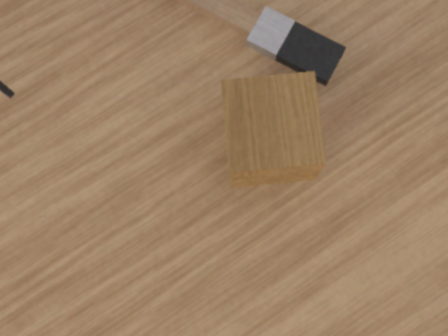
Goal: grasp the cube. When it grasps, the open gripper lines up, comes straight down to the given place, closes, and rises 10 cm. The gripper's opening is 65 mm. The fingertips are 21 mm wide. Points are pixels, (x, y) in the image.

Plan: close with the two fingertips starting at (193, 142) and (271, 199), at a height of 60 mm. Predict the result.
It slips out as the fingers close.
